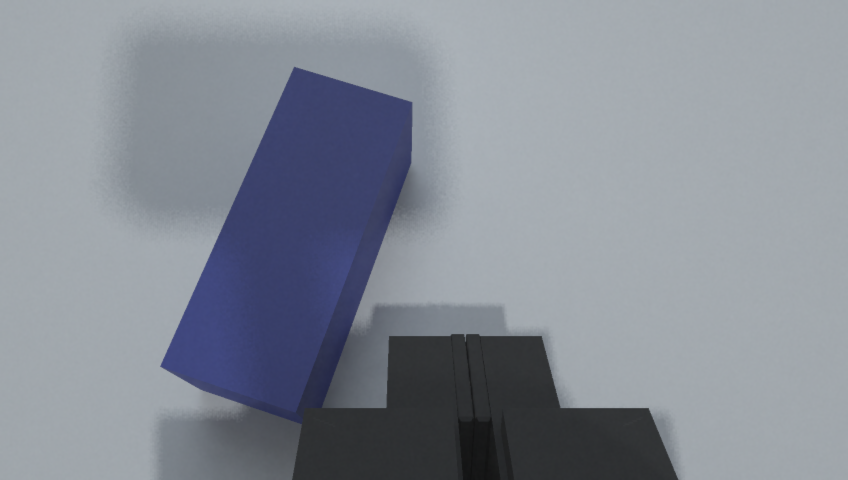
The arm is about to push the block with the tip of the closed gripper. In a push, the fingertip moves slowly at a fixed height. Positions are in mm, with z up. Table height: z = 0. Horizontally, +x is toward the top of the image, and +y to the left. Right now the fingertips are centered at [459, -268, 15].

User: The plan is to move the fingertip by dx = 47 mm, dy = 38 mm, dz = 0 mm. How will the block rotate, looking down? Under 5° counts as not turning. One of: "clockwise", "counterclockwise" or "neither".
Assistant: counterclockwise
